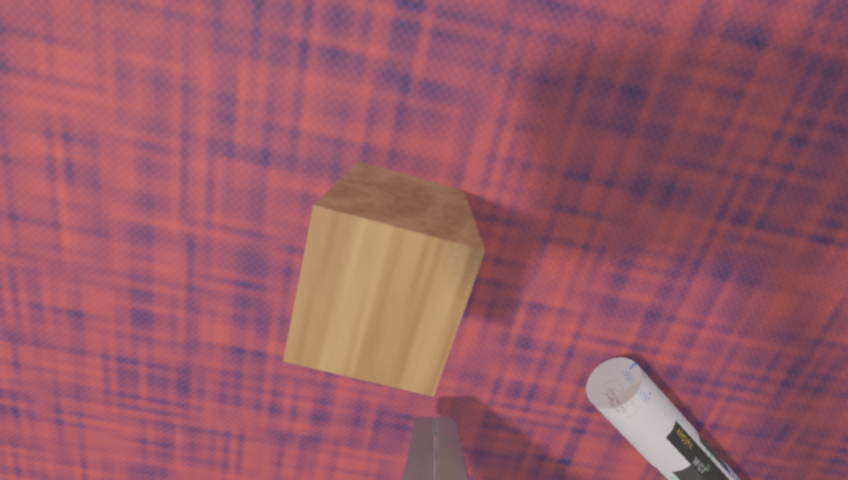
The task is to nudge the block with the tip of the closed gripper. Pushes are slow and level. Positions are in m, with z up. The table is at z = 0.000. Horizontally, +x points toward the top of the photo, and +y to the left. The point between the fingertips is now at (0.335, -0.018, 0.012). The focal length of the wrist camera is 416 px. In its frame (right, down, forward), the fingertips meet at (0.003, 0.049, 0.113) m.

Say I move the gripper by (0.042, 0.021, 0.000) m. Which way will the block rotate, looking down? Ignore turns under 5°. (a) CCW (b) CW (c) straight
b

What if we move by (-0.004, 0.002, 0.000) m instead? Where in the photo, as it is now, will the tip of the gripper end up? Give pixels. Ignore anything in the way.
(426, 433)
